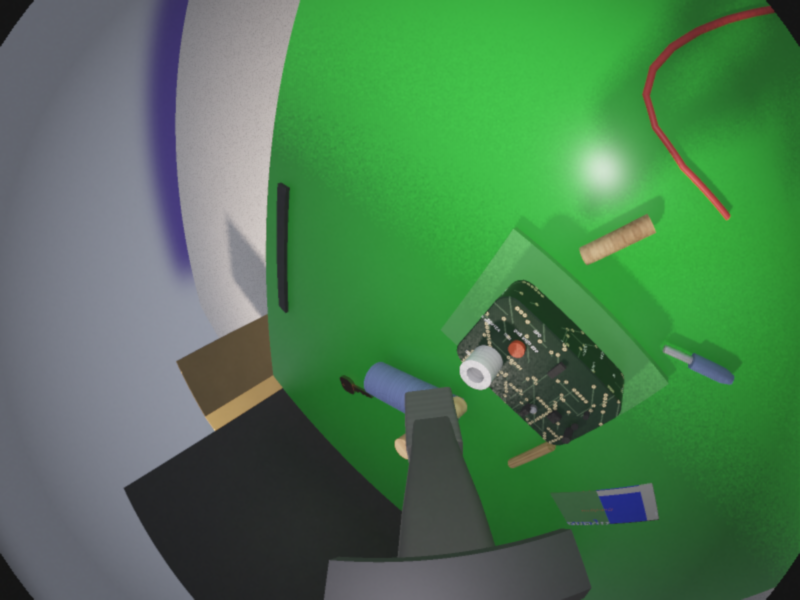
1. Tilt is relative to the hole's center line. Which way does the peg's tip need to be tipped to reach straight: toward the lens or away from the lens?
Toward the lens, by 10°.
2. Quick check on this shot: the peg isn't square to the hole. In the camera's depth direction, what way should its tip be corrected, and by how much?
Toward the camera, 10°
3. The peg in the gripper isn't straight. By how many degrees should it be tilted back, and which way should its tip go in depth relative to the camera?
10°, tip toward the camera
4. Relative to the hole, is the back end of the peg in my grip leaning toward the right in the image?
No
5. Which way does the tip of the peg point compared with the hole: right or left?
Right
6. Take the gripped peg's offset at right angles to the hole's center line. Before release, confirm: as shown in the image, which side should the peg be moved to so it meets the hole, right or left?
Left
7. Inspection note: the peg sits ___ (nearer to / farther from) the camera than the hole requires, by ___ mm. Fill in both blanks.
Farther from, 1.2 mm
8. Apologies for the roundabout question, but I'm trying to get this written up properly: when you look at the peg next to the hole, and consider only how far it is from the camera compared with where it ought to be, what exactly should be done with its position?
Move it closer to the camera
